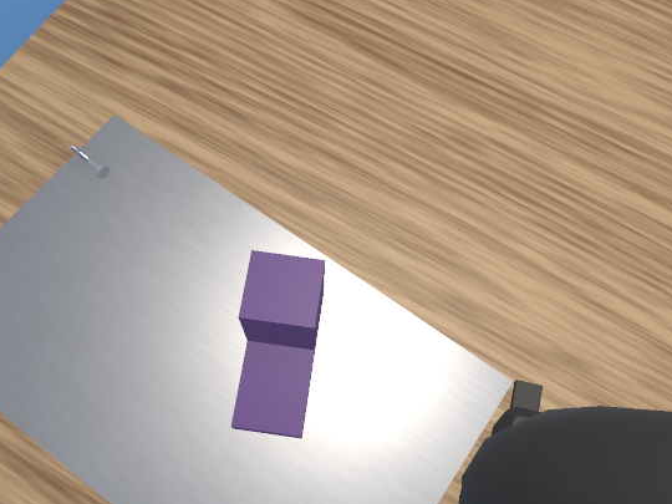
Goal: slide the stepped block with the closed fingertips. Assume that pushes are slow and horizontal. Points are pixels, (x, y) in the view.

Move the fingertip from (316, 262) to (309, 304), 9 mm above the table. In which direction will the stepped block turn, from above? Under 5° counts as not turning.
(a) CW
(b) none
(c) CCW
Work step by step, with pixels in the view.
In the view, it goes mostly down.
The center of mass is at (282, 320). Projected to the push's height, it's at (284, 328).
The push's line passes right of the center of mass.
Pushing down, right of the center of mass, turns it clockwise.
Answer: a
